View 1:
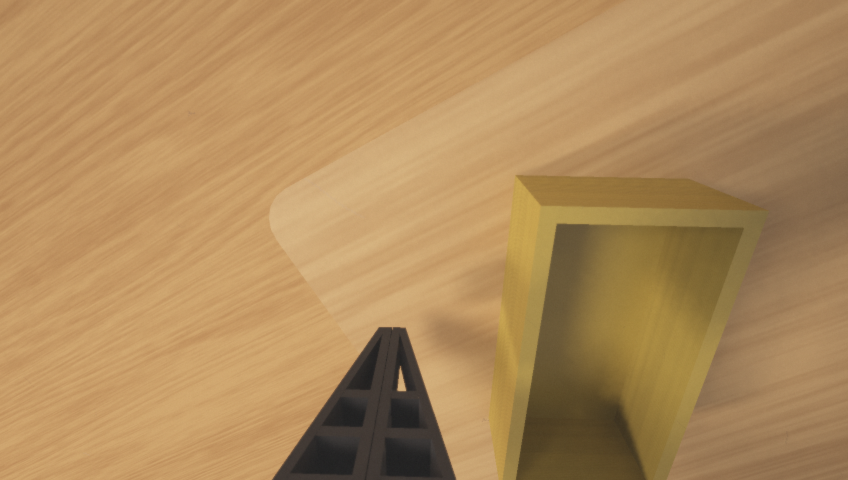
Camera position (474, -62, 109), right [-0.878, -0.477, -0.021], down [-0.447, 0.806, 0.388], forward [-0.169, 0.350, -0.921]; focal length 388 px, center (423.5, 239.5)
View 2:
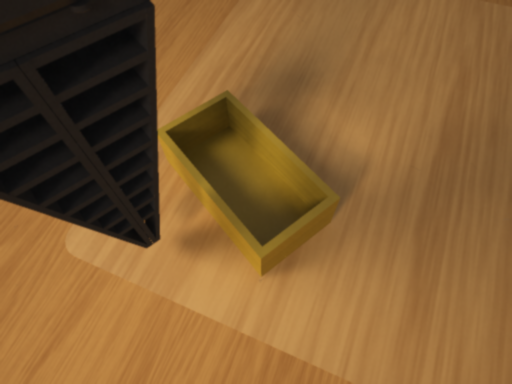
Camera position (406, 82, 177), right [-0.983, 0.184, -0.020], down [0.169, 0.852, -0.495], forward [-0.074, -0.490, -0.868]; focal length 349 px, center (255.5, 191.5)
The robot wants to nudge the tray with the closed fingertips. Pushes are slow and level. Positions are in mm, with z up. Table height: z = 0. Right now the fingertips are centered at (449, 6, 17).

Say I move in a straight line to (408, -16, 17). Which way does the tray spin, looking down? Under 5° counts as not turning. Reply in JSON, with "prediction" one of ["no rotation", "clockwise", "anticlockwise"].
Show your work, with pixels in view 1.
The push goes from (392, 342) to (552, 345).
In view 1, it goes mostly right.
The center of mass is at (586, 335). Projected to the push's height, it's at (594, 349).
The push's line passes through the center of mass.
Pushing right, through the center of mass, slides it with almost no turn.
Answer: {"prediction": "no rotation"}
